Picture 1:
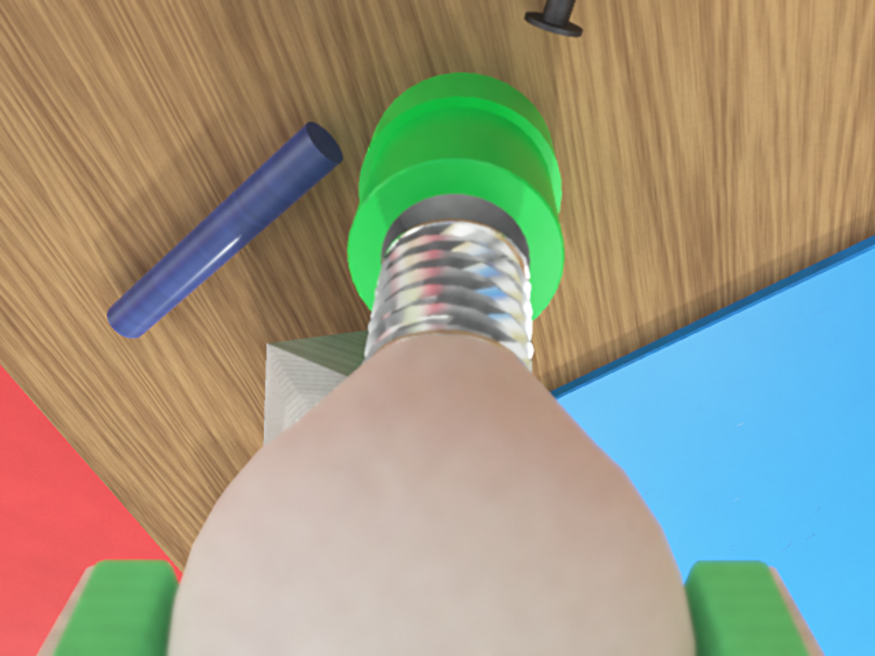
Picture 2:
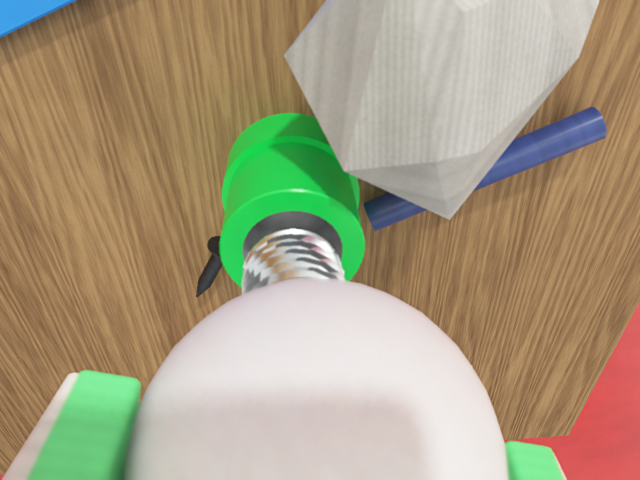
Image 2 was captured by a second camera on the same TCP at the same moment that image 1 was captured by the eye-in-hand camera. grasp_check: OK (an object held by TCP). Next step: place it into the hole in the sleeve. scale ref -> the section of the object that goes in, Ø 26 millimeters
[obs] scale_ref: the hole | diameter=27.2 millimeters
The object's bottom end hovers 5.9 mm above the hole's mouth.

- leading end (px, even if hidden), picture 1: (453, 273)
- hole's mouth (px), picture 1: (455, 263)
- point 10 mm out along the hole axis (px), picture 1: (453, 293)
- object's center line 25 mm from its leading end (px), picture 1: (446, 388)
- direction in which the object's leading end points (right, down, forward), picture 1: [0.06, -0.73, 0.68]
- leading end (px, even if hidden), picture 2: (292, 270)
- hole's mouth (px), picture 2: (292, 252)
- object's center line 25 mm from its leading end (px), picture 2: (299, 327)
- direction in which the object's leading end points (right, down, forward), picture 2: [-0.12, -0.44, 0.89]
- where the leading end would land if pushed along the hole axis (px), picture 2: (291, 256)
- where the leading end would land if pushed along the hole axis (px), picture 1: (455, 256)
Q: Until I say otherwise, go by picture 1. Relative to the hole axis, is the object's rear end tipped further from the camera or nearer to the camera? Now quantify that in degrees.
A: further, 11°
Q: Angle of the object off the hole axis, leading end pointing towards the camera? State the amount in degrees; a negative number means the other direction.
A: 11
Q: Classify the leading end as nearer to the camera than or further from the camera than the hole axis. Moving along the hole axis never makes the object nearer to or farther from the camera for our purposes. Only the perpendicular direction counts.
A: nearer
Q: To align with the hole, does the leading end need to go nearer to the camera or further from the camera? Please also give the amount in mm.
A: further, 1 mm
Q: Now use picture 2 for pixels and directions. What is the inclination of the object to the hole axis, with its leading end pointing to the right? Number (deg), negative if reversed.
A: -3
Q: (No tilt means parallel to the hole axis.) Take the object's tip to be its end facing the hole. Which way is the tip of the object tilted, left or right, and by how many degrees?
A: Left, 3 degrees
